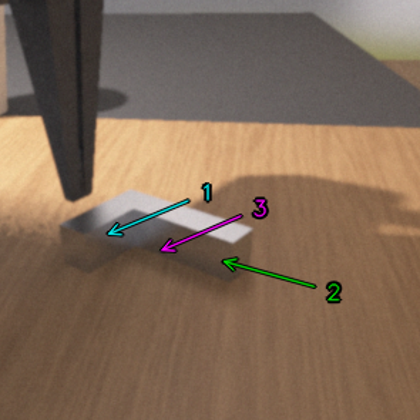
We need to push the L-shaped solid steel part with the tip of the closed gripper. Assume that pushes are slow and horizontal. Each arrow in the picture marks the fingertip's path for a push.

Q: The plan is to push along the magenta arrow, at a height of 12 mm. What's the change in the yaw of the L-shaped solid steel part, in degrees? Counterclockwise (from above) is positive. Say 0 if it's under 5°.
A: -40
